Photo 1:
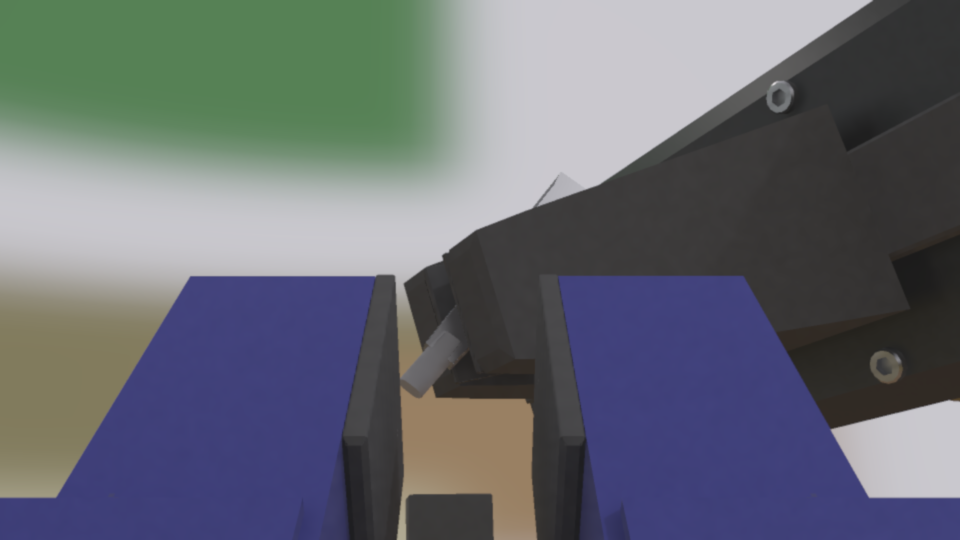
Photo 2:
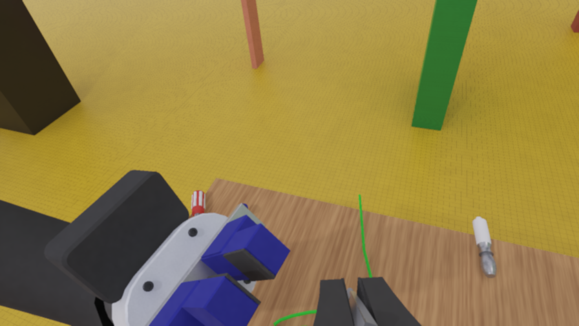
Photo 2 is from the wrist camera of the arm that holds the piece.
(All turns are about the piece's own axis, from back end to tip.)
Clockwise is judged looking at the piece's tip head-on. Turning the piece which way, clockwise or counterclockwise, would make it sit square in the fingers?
clockwise

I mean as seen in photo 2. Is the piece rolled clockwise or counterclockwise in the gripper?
clockwise

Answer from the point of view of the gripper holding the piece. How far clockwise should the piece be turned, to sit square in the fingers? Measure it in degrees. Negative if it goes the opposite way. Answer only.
-19
